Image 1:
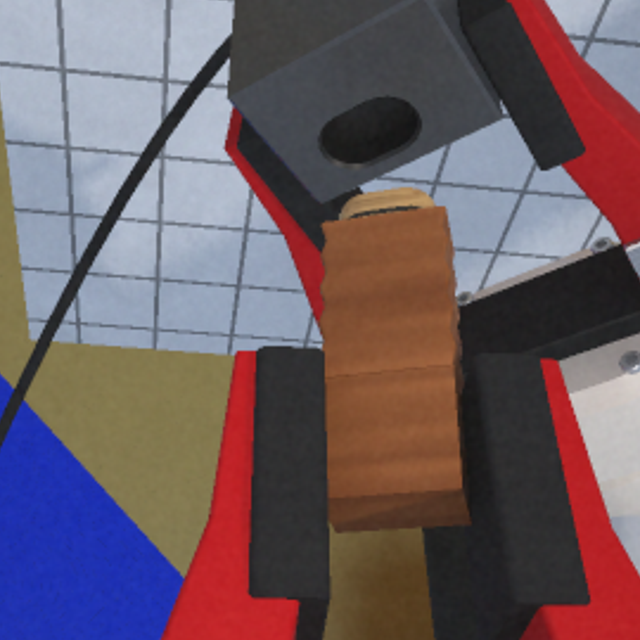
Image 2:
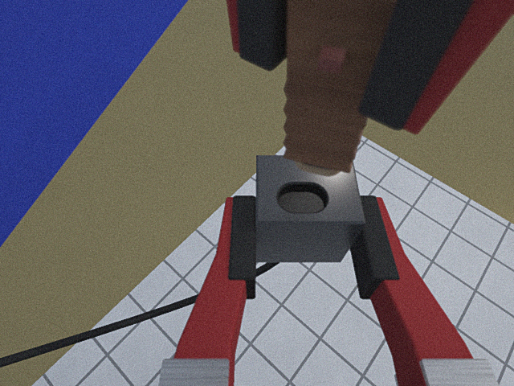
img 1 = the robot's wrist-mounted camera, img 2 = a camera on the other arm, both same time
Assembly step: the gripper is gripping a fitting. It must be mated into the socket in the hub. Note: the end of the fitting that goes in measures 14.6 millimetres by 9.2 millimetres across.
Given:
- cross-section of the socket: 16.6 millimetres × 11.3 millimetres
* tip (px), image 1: (388, 209)
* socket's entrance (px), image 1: (369, 134)
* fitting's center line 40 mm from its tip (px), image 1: (394, 441)
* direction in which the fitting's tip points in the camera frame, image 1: [0.05, -0.80, 0.60]
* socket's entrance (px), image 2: (302, 197)
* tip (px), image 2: (318, 161)
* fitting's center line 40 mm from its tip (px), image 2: (340, 34)
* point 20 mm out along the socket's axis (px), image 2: (310, 161)
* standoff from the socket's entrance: 19.7 mm
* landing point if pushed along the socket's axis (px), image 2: (309, 196)
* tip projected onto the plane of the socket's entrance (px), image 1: (380, 127)

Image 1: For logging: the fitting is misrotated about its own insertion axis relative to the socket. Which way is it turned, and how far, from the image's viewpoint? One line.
clockwise 19 degrees

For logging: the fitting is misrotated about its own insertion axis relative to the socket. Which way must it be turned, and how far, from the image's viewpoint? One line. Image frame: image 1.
counterclockwise 19 degrees

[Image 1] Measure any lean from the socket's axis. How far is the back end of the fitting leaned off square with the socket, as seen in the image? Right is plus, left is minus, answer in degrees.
-3°

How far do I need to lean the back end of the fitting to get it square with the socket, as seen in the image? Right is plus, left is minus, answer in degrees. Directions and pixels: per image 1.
3°

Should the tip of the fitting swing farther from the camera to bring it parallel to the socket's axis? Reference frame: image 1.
yes

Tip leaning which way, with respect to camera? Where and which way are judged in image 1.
Toward the camera.

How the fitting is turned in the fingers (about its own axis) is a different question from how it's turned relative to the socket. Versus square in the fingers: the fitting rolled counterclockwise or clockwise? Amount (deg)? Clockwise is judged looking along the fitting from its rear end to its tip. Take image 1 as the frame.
counterclockwise, 17°

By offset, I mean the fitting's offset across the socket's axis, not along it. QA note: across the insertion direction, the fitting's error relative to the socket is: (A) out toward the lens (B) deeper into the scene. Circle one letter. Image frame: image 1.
A

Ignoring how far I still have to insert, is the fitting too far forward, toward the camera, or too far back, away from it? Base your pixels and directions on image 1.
It's too far forward.

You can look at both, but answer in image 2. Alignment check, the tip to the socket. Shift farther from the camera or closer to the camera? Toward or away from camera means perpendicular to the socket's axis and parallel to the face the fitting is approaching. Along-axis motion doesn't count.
closer
